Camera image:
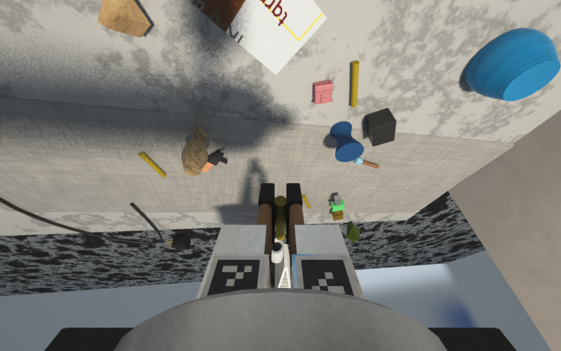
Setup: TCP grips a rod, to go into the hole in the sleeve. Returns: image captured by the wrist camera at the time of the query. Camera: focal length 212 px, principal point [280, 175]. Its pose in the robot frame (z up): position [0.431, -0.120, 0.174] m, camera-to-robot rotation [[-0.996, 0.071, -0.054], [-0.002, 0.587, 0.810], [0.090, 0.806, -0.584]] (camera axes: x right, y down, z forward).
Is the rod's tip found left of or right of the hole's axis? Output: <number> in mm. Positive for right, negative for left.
3

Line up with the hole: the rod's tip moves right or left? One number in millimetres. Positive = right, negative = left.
-3

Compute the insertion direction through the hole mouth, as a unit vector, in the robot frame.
[0.00, 1.00, 0.02]

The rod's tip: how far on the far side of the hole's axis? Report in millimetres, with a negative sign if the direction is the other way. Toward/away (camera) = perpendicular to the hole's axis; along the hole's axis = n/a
1

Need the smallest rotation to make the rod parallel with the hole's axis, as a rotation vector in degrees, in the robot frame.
[0, 0, 0]

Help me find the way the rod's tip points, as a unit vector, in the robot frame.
[0.00, 1.00, 0.02]

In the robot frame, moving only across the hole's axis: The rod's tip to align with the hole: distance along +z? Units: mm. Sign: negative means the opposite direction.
0

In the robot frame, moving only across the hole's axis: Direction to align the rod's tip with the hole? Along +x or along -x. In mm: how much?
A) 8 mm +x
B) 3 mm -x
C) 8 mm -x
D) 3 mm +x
D

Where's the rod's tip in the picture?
[280, 236]

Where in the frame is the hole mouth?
[276, 245]

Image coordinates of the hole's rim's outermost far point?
[276, 240]

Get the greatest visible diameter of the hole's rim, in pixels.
11

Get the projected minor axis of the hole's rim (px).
10

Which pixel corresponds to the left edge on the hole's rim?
[270, 245]

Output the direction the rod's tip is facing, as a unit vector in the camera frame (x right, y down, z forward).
[0.00, 0.60, 0.80]

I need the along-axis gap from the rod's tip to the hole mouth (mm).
16

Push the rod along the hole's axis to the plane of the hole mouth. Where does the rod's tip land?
[280, 244]
